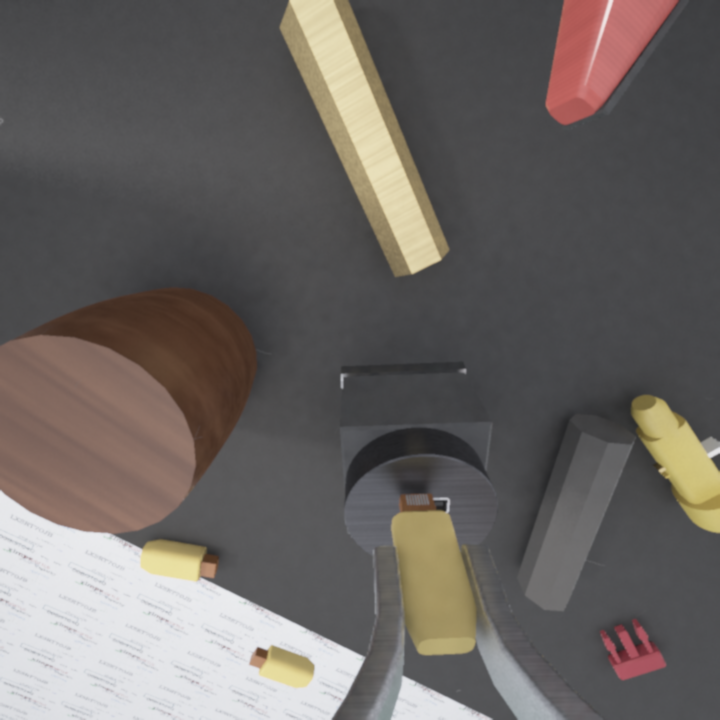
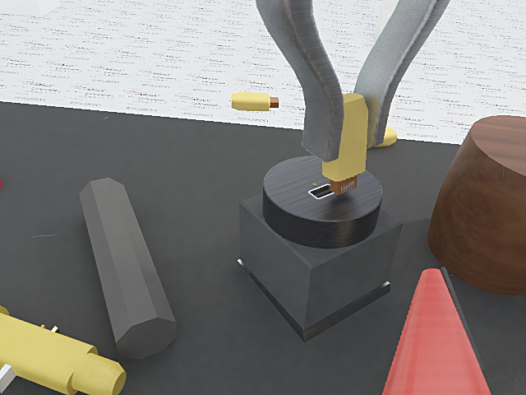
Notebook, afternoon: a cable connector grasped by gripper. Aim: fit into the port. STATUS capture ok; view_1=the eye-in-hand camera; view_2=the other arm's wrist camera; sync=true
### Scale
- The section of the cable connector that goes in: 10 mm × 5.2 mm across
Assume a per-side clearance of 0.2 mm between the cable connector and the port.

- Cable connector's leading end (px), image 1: (415, 499)
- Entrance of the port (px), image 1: (431, 506)
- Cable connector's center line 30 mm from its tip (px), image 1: (437, 605)
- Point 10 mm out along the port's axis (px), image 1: (437, 532)
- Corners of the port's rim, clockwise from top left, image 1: (415, 500), (448, 499), (446, 512), (414, 512)
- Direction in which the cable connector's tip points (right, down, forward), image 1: [-0.03, -0.51, 0.86]
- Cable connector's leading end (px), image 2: (343, 189)
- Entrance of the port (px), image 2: (323, 191)
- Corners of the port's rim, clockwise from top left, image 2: (309, 192), (328, 184), (337, 190), (318, 198)
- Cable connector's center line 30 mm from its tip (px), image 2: (345, 119)
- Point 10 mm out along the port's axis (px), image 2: (325, 170)
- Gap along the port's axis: 2.3 mm
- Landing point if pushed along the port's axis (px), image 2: (342, 193)
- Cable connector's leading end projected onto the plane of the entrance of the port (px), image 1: (414, 493)
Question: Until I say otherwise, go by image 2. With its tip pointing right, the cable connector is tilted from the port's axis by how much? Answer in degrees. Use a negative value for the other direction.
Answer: +6
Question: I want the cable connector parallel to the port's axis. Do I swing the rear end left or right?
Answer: Right
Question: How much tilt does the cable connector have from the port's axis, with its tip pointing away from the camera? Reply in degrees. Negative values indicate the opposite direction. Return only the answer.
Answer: -3
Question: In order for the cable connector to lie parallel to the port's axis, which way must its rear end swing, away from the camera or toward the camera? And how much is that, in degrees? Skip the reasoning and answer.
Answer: Toward, 3°
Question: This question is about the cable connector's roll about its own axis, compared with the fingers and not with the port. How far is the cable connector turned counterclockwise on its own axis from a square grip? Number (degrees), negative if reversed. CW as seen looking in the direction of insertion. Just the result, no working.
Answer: -3
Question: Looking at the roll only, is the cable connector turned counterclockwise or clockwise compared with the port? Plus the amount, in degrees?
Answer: Clockwise, 2°
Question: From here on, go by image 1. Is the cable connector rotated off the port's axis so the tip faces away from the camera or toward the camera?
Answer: Toward
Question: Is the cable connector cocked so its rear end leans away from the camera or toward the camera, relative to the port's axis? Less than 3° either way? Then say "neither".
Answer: Away
